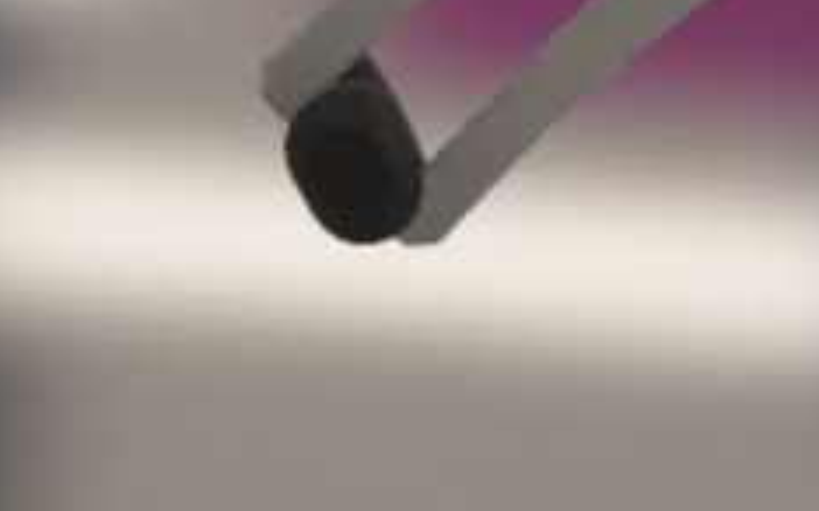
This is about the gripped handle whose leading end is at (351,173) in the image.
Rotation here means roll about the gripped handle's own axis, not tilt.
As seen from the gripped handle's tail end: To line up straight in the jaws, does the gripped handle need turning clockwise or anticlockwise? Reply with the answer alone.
Clockwise

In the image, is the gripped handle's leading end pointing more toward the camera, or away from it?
Toward

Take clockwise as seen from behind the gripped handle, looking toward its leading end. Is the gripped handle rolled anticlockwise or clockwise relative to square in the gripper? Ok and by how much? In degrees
Anticlockwise, 14°
